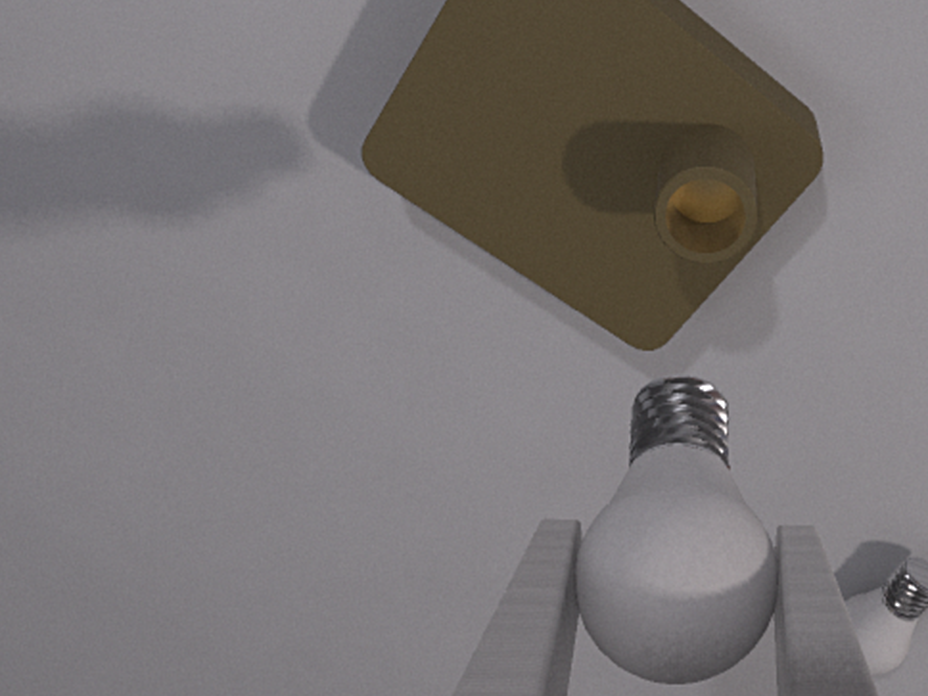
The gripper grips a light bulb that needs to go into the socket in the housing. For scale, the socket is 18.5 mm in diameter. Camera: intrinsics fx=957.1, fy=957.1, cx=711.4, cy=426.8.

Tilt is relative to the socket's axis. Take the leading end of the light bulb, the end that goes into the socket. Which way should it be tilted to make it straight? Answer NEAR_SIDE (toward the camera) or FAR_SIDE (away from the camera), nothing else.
FAR_SIDE

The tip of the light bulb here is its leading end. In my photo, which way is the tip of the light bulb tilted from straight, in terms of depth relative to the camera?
Toward the camera

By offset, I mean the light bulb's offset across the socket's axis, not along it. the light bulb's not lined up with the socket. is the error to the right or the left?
to the left

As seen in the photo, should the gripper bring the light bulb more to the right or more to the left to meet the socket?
It should bring it more to the right.

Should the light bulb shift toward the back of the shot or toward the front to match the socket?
Toward the front

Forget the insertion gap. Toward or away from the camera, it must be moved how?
Toward the camera

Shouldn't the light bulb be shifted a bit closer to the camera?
Yes

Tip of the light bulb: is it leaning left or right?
Left.

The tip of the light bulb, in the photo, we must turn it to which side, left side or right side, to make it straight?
right

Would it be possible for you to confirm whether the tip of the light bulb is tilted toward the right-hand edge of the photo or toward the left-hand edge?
It is tilted toward the left-hand edge.
